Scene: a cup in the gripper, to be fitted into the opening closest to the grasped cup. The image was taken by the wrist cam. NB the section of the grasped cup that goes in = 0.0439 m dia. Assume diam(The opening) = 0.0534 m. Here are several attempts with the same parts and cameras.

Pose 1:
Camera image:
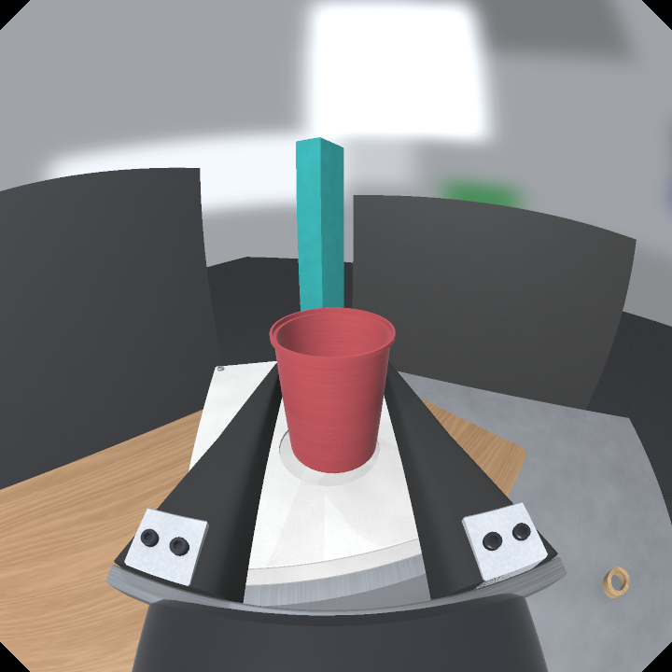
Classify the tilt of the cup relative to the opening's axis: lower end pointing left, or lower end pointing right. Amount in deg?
0 deg
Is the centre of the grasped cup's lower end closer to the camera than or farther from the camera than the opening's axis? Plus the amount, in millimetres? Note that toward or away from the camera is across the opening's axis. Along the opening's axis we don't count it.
2 mm closer
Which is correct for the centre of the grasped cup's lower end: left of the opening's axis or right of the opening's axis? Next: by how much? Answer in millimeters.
2 mm right
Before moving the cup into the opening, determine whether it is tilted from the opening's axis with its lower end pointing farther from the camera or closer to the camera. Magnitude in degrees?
0 deg
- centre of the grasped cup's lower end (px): (333, 440)
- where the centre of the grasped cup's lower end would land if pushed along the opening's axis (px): (333, 448)
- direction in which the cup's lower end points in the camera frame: [0.00, 0.91, 0.42]
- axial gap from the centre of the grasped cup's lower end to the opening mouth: 6 mm

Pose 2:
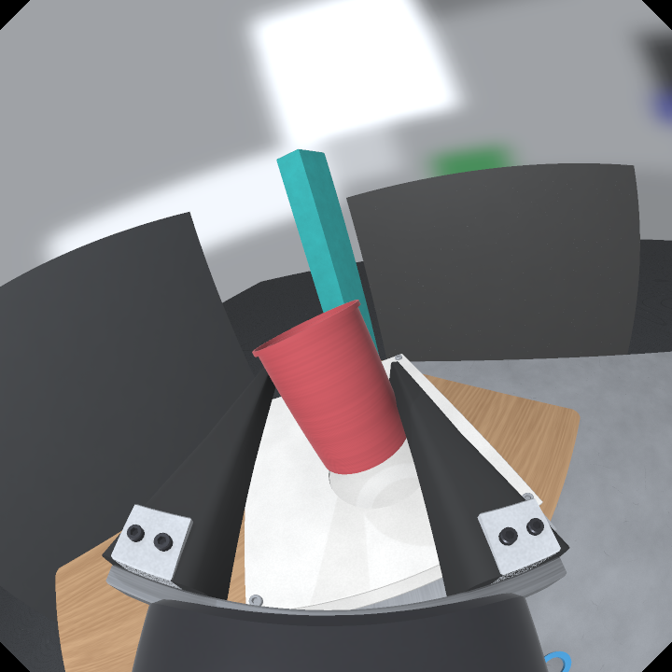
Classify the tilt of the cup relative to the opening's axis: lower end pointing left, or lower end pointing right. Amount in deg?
9 deg right
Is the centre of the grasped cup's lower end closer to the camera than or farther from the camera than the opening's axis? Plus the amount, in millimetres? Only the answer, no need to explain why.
0 mm
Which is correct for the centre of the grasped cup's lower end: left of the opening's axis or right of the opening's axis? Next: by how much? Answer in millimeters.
3 mm left
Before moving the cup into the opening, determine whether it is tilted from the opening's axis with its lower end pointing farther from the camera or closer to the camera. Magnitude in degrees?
15 deg closer
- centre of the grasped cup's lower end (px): (364, 442)
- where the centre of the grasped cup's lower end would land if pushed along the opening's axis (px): (372, 467)
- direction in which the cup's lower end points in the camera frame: [0.43, 0.89, 0.14]
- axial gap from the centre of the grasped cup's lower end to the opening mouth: 20 mm

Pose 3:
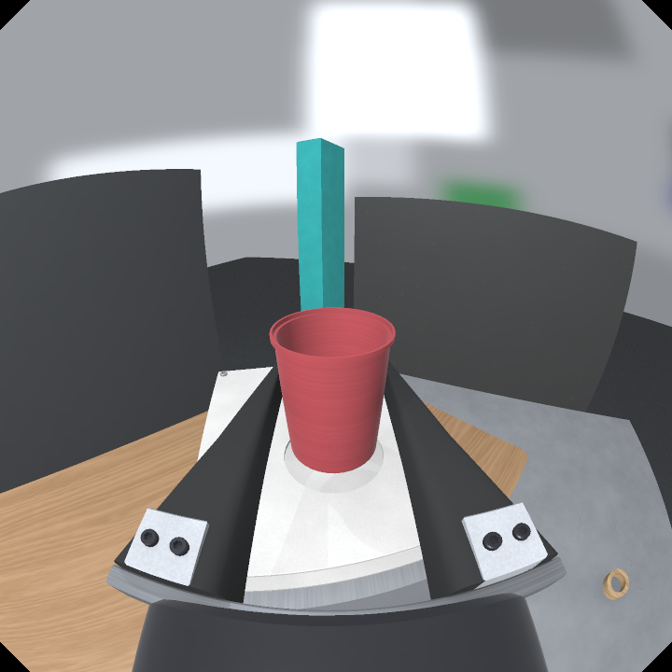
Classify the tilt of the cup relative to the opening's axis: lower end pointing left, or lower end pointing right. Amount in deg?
0 deg
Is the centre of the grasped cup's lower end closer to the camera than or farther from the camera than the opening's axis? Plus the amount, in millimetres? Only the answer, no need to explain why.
0 mm
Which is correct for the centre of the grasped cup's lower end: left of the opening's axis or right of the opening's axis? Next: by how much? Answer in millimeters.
0 mm
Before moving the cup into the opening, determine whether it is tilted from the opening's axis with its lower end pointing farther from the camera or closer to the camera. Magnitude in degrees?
0 deg
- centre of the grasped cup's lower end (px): (333, 440)
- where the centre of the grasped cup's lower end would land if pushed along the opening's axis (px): (333, 452)
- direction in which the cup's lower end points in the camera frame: [0.00, 0.91, 0.42]
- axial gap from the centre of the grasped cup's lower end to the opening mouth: 10 mm

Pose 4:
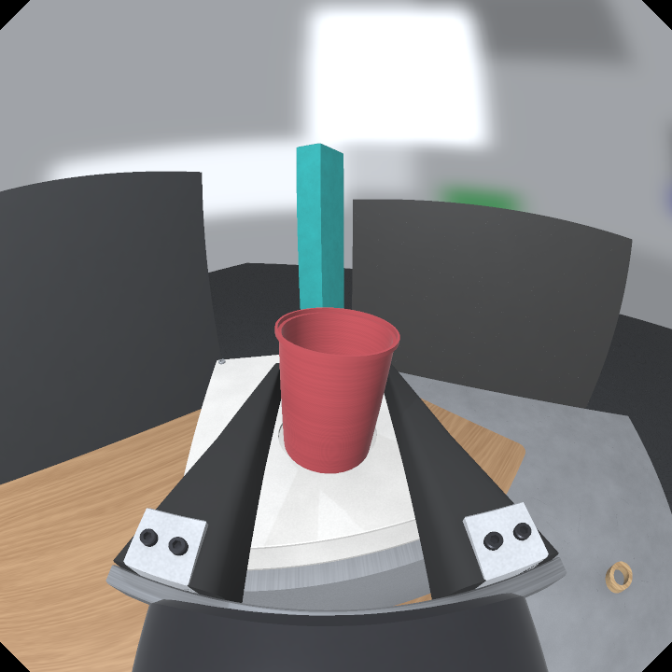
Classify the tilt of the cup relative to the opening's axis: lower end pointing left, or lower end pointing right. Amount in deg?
5 deg left
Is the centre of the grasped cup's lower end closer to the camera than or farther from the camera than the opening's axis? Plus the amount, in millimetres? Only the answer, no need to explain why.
9 mm closer
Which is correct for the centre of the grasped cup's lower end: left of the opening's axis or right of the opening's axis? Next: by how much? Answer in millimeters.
0 mm
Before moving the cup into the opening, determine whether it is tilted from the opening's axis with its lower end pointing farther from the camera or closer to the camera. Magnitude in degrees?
0 deg
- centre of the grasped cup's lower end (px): (327, 440)
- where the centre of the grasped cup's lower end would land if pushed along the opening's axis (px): (327, 443)
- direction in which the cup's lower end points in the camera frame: [-0.08, 0.91, 0.40]
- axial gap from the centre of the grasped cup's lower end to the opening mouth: 2 mm

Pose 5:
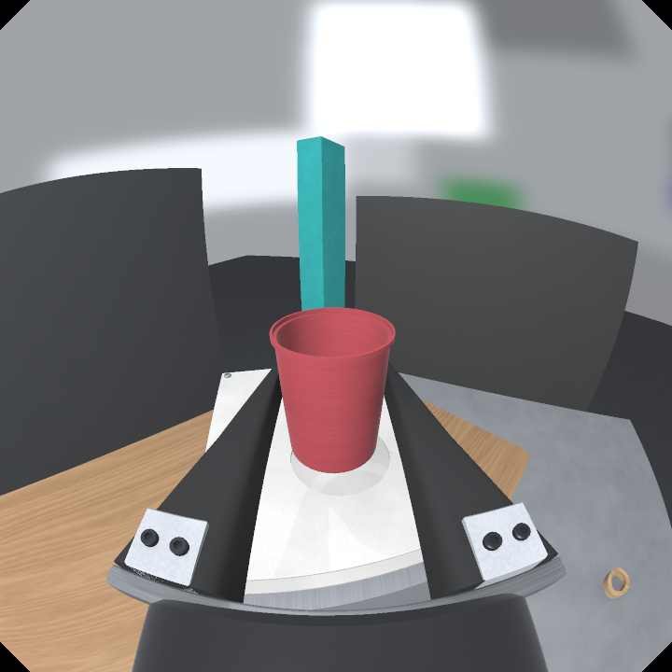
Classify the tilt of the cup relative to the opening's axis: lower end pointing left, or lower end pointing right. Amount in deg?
0 deg
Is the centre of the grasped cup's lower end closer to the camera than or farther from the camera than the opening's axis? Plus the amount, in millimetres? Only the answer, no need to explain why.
0 mm
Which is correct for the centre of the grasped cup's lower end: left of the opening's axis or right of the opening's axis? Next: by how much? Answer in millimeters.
3 mm left
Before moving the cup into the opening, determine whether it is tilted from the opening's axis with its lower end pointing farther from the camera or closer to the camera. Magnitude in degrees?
0 deg
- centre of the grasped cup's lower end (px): (333, 440)
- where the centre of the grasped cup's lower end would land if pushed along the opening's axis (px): (333, 454)
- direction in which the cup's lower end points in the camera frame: [0.00, 0.91, 0.42]
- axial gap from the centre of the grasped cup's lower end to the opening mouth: 12 mm

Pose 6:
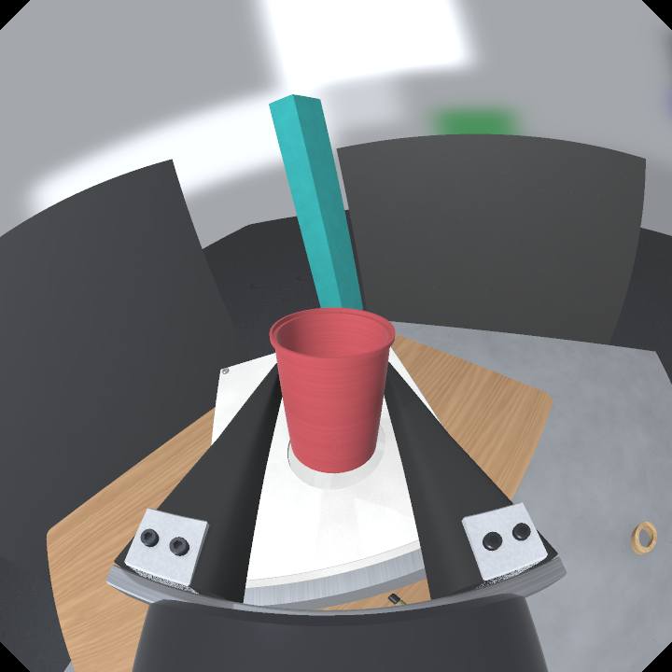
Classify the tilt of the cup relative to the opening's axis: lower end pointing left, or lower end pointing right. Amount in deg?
14 deg left
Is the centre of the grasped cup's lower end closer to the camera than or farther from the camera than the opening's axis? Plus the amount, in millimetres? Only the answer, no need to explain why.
1 mm closer
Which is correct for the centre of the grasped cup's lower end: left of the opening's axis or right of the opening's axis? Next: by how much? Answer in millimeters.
0 mm
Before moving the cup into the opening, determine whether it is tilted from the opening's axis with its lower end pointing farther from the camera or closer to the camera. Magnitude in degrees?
7 deg closer
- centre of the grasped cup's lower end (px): (333, 440)
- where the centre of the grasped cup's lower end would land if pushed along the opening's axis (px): (336, 446)
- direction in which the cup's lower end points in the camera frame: [0.00, 0.91, 0.42]
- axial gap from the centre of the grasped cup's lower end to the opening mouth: 6 mm
